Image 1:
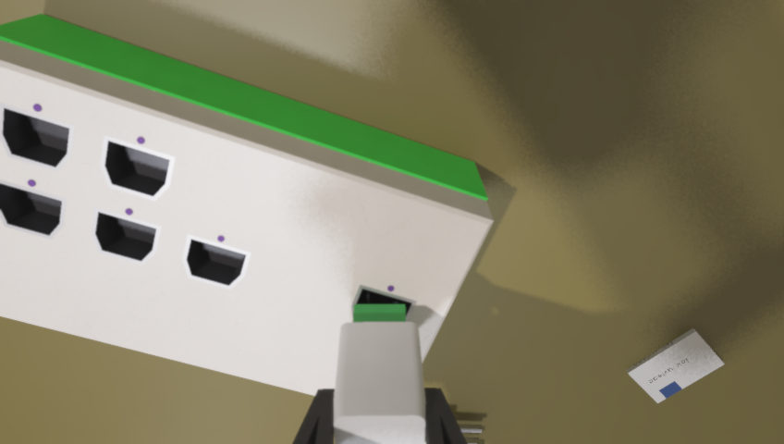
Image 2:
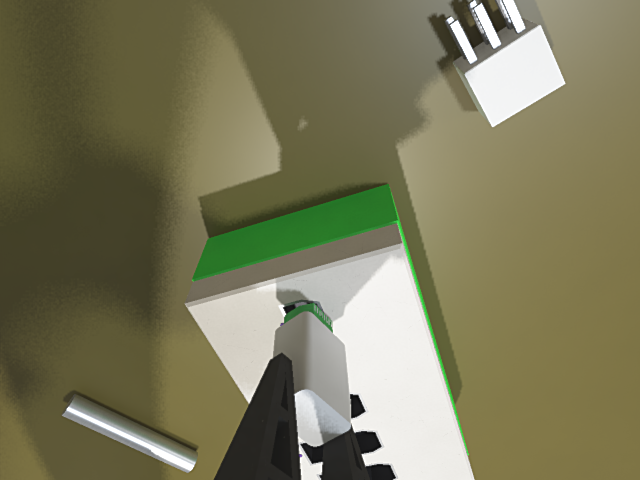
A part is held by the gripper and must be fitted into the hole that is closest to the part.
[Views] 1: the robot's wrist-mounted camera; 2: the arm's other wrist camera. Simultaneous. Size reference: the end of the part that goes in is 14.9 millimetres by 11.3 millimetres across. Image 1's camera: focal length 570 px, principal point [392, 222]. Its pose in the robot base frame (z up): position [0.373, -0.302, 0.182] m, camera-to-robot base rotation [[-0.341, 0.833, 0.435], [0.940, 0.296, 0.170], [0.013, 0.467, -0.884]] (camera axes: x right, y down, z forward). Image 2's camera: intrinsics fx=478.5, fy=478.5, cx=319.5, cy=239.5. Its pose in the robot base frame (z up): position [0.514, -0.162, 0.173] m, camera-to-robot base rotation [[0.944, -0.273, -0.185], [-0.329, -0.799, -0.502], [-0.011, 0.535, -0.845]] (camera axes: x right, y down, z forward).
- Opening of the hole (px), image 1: [380, 311]
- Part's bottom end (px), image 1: [379, 318]
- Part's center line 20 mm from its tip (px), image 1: [379, 367]
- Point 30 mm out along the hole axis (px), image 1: [380, 383]
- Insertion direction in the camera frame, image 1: [-0.01, -0.47, 0.88]
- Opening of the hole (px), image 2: [306, 318]
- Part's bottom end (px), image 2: [310, 319]
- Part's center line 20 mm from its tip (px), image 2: [310, 360]
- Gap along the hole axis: 1.4 mm
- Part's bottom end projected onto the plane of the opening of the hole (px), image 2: [310, 317]
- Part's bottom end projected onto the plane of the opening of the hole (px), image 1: [379, 316]
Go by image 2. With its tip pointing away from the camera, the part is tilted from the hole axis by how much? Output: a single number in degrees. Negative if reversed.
2
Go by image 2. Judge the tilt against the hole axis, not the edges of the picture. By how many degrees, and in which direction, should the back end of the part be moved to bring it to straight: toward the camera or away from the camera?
2°, away from the camera
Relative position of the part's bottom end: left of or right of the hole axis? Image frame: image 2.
Right
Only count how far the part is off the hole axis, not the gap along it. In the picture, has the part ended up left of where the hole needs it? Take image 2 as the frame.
No
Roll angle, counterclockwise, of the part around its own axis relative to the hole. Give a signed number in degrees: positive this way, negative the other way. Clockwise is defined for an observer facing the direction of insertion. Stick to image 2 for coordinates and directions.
19
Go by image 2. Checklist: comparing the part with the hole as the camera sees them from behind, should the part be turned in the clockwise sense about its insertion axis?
Yes
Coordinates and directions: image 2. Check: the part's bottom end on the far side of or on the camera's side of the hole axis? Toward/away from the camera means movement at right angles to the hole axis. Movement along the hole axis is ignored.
Camera's side
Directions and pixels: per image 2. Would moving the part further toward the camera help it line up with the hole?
No
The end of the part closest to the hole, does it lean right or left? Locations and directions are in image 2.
It leans left.
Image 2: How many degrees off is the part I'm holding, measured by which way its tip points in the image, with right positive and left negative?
-2°
